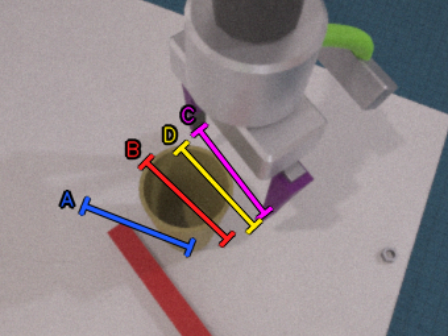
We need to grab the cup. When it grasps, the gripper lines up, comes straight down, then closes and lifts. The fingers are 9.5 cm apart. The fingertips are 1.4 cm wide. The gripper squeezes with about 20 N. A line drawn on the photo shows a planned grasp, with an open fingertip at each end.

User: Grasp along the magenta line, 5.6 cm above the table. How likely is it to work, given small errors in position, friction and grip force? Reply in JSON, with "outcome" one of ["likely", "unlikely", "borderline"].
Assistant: {"outcome": "unlikely"}
